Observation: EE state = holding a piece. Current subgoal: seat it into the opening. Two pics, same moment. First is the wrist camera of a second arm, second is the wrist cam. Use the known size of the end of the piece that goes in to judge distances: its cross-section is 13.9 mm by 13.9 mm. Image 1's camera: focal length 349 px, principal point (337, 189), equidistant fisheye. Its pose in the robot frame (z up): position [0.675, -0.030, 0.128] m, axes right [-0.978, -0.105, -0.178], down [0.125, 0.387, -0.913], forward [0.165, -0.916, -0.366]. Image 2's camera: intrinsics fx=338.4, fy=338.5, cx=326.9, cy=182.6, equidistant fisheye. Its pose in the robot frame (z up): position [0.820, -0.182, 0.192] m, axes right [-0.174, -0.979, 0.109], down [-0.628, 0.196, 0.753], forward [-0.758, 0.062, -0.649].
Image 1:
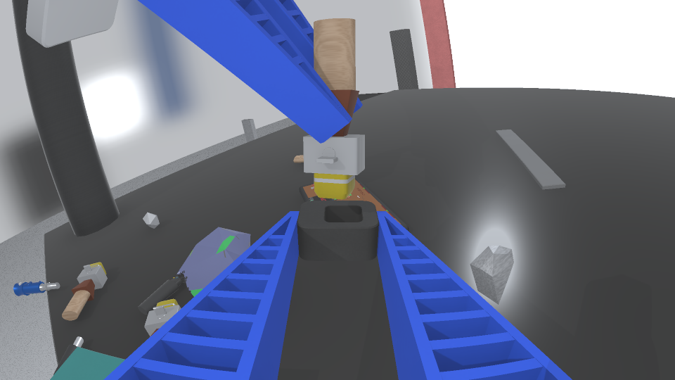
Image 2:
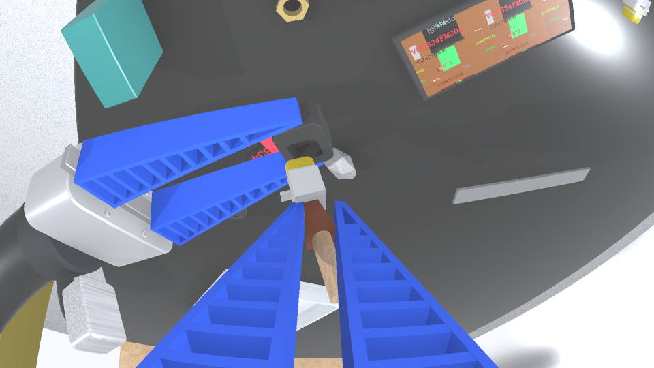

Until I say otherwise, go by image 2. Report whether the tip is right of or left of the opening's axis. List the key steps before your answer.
Tip at (298, 165), opening at (305, 150)
Gap along the axis ≈ 10.1 mm
Pushed straight in, it lands at (296, 149)
Its miss has a component of 8.1 px left
Scale that way ≈ 1.92 px/mm
Offset = 8.1 / 1.92 = 4.2 mm
So: left

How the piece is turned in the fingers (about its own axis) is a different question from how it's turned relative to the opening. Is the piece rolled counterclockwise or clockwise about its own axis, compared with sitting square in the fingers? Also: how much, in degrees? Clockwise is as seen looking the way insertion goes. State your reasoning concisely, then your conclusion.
Across its tip, its midline runs from (287, 167) to (309, 162)
Square in the fingers, that would run from (287, 167) to (309, 162)
So it's rolled about 0°
So: 0°

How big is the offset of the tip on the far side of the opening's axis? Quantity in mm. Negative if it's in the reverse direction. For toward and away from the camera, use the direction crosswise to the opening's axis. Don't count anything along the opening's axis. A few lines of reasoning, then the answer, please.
Image 2: tip at (298, 165), opening at (305, 150)
Image 1: tip at (335, 194), opening at (343, 213)
Let g be the gap along the axis, d the offset away from image 2's camera, and s the offset to the right in image 2
s ≈ -4.2 mm
In image 2 it looks 6.7 mm out along the axis: 0.81 g + 0.59 d + 0.01 s = 6.7
In image 1 it looks -3.4 mm across the axis (right is positive): 0.97 d + 0.23 s = -3.4
Solving: g = 10.2 mm, d = -2.5 mm
So: -2.5

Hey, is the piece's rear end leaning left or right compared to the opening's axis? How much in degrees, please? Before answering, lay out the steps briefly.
Tip at (298, 165)
50 mm back along its center line: (326, 256)
If it were straight, that would be at (310, 261)
The difference has a component of 17.2 px right
At about 2.32 px/mm, that's 17.2 / 2.32 = 7.4 mm
Its rear end leans asin(7.4 / 50) = 9° that way, so its tip points left
So: right, 9°

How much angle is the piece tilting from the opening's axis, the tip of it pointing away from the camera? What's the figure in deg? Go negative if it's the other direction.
2

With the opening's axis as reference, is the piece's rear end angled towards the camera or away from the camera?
towards

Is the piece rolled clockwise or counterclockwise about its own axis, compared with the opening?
clockwise

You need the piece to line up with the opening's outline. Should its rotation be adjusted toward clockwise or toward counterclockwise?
It should be adjusted toward counterclockwise.

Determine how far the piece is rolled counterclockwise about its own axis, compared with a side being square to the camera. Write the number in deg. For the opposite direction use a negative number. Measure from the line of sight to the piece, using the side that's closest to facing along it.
-7

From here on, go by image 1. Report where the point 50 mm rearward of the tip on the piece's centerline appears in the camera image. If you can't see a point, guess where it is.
(334, 69)

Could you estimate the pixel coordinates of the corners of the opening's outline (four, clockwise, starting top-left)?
(325, 205), (360, 205), (363, 222), (324, 222)

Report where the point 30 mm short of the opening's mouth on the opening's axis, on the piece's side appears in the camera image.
(343, 145)

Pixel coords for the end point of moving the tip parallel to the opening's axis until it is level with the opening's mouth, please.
(335, 217)

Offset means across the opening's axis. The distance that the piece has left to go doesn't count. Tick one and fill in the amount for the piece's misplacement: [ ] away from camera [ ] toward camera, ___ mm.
Toward camera, 3.5 mm

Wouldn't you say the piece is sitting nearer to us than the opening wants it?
Yes
